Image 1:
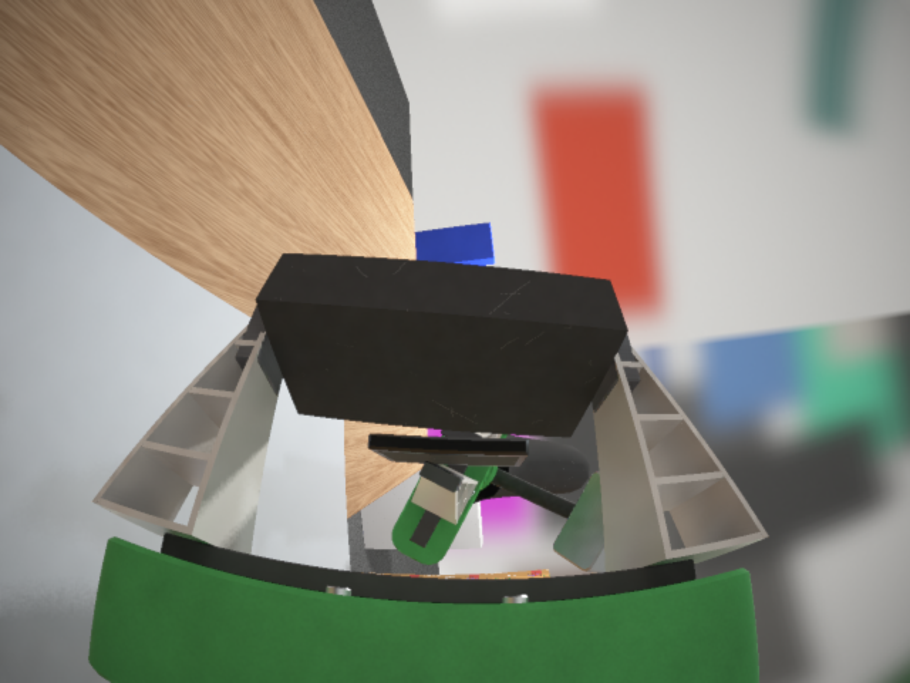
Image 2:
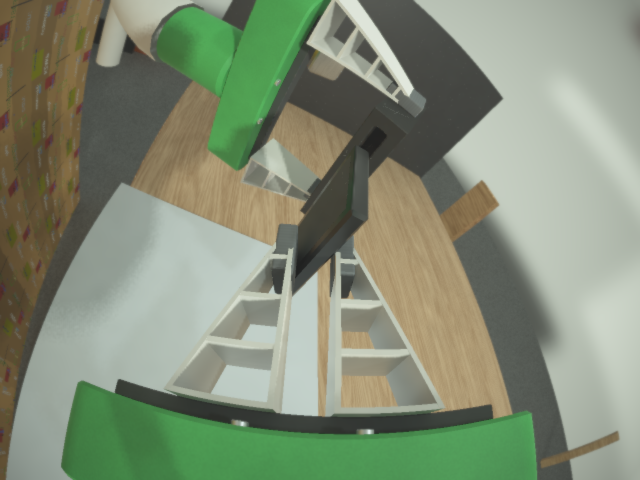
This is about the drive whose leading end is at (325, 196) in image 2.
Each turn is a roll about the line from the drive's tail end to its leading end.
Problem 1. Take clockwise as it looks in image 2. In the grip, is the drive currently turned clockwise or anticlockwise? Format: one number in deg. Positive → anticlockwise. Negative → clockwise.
-25
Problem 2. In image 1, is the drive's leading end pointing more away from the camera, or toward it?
Toward
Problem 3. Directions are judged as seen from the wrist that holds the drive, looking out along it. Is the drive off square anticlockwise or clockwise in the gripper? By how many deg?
Clockwise, 25°
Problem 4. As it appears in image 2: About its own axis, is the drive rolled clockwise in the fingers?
Yes
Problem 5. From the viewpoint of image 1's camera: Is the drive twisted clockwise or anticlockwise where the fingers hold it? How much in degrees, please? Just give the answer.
Anticlockwise, 25°
